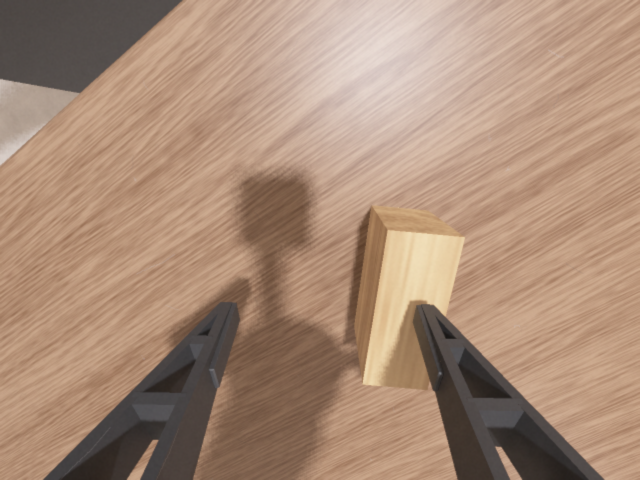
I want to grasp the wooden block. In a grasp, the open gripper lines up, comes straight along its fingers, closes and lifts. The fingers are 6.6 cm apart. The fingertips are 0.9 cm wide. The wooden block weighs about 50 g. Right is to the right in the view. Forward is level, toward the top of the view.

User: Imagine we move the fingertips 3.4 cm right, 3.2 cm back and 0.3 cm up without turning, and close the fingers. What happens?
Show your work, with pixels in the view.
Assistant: Open fingertips: (328, 387) and (495, 389)
Their height above the table: 5.1 cm
Way in: clear.
Between the pads: nothing. They close 0.6 cm short of it.
Answer: The fingers miss it, and close on air.
